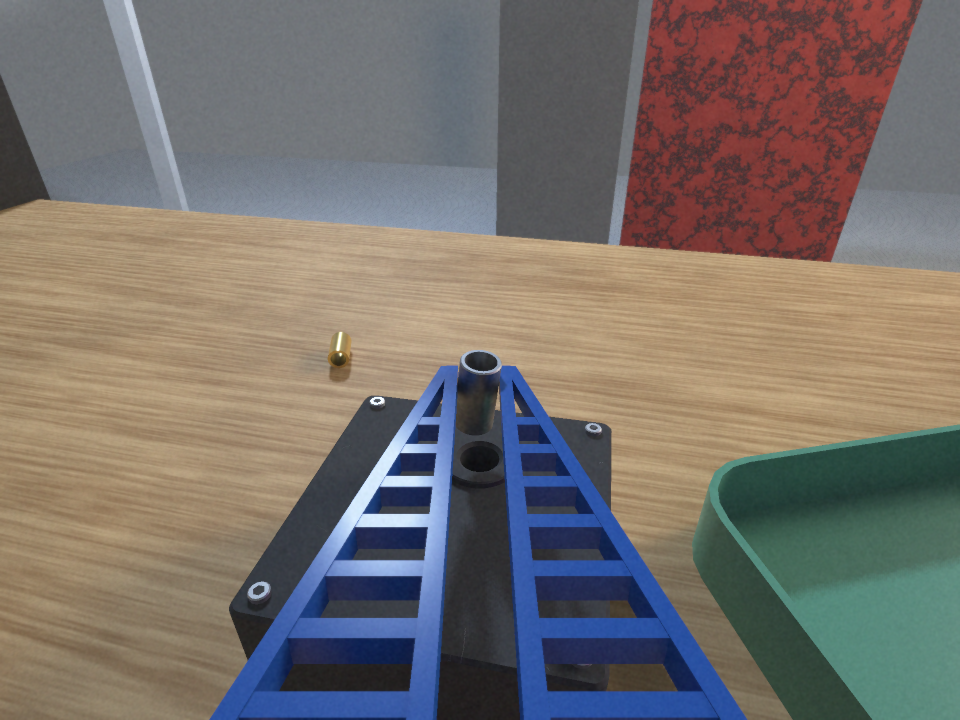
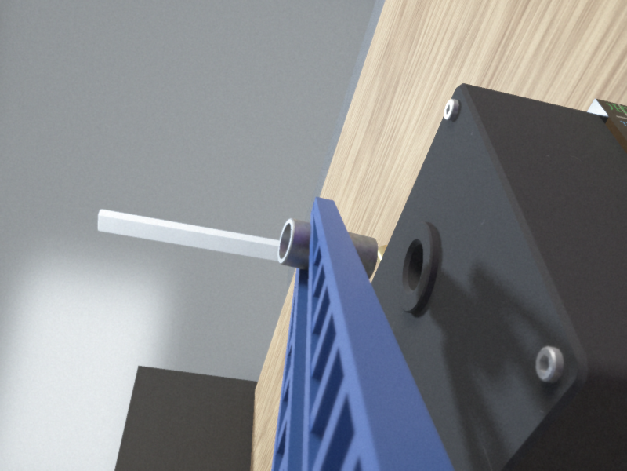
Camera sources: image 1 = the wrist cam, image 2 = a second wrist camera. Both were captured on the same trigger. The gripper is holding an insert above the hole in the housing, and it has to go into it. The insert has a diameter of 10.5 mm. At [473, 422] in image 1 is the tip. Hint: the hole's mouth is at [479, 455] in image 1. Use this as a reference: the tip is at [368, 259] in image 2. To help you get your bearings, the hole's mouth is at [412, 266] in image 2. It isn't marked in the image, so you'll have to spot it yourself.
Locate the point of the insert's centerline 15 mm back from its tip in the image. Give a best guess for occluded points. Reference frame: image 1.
[479, 377]

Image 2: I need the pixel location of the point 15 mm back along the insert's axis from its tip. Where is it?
[306, 245]

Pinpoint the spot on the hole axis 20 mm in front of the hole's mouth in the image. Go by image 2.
[327, 251]

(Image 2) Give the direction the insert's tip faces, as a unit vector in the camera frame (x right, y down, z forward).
[0.93, 0.22, 0.29]

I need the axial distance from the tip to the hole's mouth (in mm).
9.7 mm

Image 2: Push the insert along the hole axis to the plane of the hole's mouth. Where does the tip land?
[408, 266]

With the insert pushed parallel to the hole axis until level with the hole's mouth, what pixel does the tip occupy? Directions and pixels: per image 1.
[473, 450]

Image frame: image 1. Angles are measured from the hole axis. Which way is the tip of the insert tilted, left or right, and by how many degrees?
Left, 6 degrees

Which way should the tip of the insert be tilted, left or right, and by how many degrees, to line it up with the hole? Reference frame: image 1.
Right, 6 degrees

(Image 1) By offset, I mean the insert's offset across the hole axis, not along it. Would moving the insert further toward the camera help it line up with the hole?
Yes

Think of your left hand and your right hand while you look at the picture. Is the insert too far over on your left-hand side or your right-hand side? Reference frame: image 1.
It's too far over on the left-hand side.

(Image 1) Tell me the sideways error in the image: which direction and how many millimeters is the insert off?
Left, 1.6 mm

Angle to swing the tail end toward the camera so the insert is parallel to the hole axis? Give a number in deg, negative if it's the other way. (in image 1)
-4

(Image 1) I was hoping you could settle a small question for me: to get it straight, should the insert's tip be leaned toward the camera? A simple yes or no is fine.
Yes

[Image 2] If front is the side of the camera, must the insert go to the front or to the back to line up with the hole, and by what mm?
To the front, 3.0 mm.

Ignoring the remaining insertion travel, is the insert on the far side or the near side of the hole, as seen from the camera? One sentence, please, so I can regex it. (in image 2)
It is on the far side.
